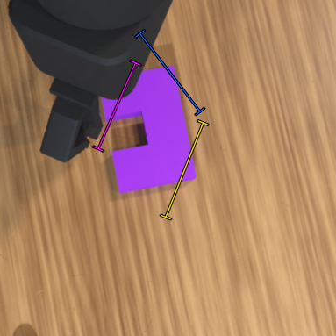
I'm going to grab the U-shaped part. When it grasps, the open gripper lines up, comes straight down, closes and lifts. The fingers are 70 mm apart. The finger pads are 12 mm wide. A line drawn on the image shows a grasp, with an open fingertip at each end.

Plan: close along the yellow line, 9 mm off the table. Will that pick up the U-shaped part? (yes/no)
no
